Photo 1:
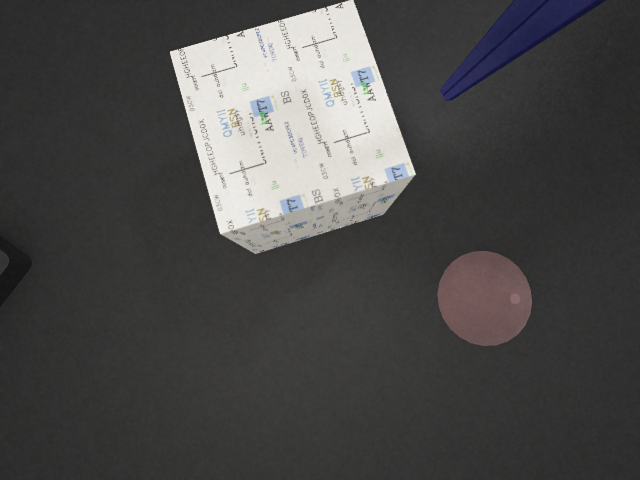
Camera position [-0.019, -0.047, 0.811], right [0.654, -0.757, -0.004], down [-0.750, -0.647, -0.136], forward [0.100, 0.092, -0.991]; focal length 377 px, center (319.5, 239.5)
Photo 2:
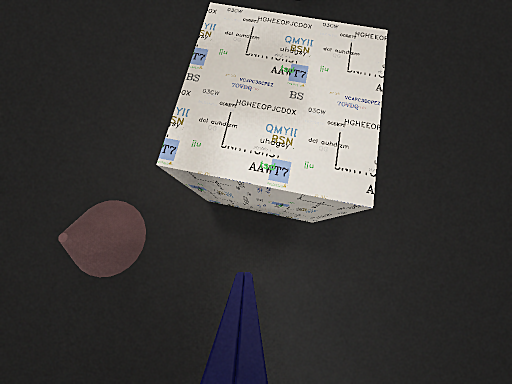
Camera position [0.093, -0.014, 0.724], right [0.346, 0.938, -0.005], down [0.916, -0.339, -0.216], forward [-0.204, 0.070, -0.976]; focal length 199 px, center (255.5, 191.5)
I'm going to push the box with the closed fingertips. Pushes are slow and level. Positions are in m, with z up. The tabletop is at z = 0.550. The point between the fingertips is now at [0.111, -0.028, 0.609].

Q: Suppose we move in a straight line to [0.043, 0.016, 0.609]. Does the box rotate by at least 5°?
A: No.

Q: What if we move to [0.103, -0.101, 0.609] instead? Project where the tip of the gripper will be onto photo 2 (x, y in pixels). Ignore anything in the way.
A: [109, 311]

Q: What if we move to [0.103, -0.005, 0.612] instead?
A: [277, 247]

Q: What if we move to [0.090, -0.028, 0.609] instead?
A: [232, 238]

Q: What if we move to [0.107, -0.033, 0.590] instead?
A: [235, 266]
